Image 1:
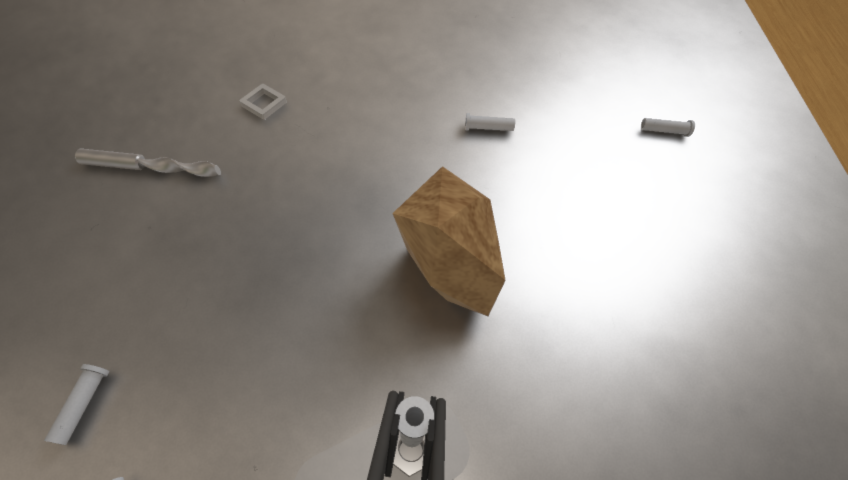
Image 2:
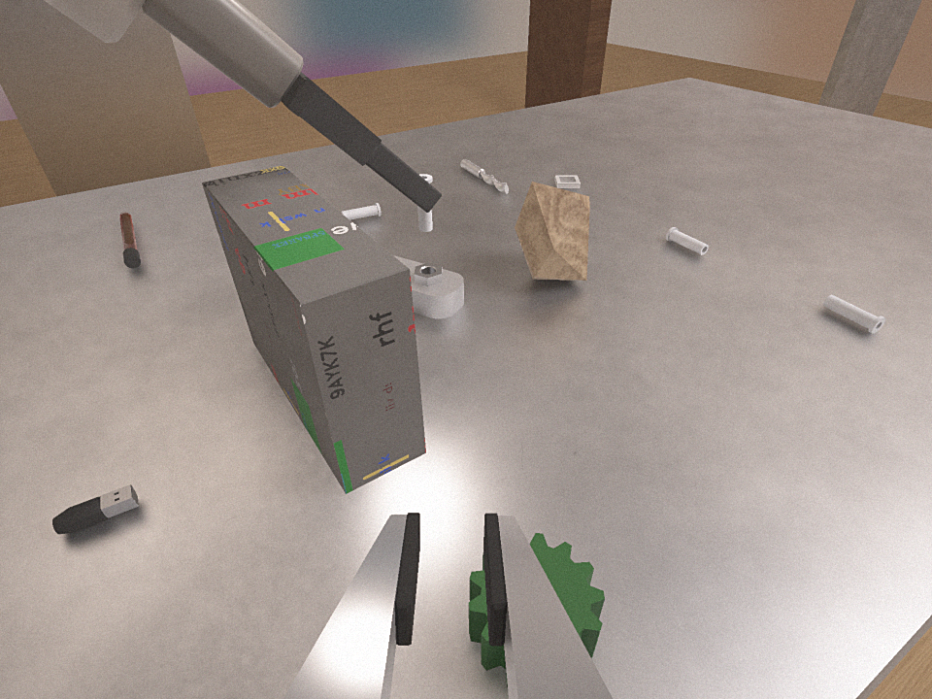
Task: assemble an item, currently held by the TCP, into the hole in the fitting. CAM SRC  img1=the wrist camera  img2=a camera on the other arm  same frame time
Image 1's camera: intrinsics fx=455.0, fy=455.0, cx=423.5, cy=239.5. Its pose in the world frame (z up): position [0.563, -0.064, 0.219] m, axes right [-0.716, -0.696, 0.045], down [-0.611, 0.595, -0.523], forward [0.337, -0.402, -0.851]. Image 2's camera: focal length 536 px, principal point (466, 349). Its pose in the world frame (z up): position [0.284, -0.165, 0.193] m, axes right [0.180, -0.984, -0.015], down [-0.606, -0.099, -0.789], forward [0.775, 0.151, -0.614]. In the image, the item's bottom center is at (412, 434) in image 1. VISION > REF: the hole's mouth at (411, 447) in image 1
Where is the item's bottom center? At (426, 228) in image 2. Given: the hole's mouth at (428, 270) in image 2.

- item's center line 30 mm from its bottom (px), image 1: (414, 417)
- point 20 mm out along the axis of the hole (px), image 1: (412, 439)
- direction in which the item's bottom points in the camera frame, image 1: [-0.05, 0.52, 0.85]
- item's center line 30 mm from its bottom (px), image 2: (422, 180)
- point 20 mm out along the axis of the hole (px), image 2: (426, 241)
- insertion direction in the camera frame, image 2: [0.02, 0.79, 0.61]
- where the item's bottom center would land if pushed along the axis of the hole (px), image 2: (428, 269)
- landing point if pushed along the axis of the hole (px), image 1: (410, 445)

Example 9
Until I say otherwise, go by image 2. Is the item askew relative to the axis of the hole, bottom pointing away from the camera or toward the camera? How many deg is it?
0°

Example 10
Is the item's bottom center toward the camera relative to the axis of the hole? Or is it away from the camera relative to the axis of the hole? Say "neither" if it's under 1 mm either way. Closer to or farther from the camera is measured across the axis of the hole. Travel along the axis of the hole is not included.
neither

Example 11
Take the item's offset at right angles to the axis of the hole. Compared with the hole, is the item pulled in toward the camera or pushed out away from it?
Pushed out

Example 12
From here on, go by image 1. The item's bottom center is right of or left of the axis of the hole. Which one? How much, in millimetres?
0 mm

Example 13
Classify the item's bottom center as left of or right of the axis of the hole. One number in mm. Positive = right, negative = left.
0

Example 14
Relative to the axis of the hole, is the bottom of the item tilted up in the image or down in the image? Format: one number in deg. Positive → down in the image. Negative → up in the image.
0
